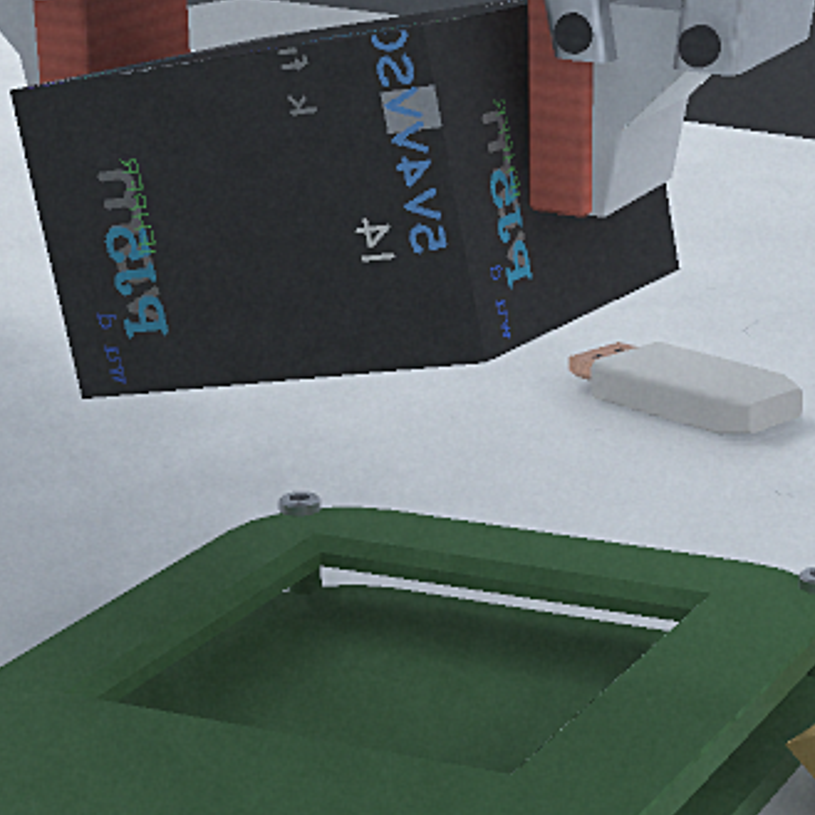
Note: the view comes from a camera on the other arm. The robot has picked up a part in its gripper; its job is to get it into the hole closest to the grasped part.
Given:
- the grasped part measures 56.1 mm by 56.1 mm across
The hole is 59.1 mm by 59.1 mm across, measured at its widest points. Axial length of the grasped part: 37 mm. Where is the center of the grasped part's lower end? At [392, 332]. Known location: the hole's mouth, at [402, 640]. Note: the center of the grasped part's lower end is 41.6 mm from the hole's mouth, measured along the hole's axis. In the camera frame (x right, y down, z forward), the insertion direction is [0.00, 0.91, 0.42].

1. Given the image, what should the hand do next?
Swing the part's back end 8° to the right and 8° toward the viewer, pivoting on its bottom. Shift the part 2 mm toward the viewer. Then slide it straight in.
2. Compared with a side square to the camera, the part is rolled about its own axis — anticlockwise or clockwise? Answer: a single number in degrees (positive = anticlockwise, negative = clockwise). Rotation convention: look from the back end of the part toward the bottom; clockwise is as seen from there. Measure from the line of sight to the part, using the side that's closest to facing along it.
-31
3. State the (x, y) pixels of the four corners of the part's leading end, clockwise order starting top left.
[82, 399], [317, 307], [679, 270], [486, 363]
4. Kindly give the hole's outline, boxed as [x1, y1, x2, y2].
[85, 539, 693, 764]
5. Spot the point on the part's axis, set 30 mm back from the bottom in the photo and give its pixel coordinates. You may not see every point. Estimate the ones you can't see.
[345, 91]
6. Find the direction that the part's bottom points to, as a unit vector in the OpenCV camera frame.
[0.16, 0.94, 0.30]
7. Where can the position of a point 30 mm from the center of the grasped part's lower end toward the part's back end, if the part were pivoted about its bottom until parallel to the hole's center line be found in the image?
[380, 92]
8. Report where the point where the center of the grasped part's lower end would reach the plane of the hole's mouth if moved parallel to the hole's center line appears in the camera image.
[407, 635]
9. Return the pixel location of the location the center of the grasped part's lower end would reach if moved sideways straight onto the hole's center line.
[386, 335]
